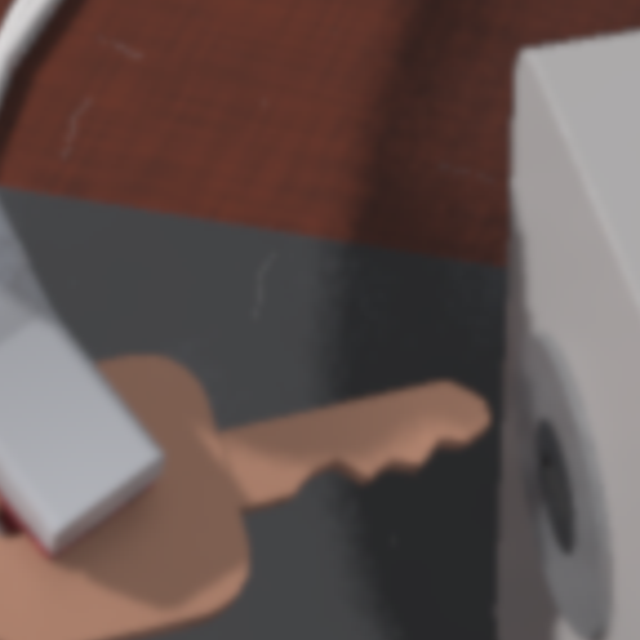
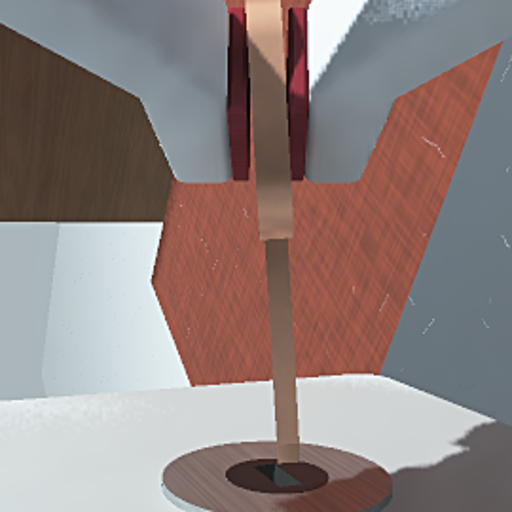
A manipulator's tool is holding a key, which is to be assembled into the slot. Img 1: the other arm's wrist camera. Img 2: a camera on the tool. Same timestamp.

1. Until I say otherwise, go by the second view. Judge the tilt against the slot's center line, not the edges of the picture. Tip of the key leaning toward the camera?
Yes

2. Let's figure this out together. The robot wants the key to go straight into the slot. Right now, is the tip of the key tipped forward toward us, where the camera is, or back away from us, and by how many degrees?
Forward toward us, 4 degrees.

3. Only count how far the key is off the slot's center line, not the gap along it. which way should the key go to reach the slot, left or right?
left

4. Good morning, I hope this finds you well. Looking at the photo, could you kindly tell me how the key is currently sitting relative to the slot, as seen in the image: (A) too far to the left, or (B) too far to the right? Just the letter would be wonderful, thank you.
B

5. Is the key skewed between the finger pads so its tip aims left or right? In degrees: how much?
3° right

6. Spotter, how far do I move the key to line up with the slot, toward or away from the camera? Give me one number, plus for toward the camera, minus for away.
-9.0 mm

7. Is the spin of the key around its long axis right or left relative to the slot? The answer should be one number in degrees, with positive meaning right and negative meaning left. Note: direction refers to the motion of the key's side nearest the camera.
-25
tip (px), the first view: [483, 415]
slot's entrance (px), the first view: [555, 486]
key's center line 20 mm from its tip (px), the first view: [295, 459]
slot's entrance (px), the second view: [277, 475]
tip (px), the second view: [288, 460]
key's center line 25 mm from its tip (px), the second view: [277, 258]
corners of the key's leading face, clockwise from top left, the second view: [277, 458], [299, 457], [300, 462], [278, 463]
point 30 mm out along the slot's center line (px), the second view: [283, 254]
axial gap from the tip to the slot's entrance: 5.2 mm
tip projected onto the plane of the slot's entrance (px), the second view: [287, 500]
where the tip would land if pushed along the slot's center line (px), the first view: [532, 406]

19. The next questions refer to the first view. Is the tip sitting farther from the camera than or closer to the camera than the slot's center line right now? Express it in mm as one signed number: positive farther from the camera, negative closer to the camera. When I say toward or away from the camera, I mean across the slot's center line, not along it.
3.8

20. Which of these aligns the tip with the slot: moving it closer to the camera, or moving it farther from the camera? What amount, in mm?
3.8 mm closer
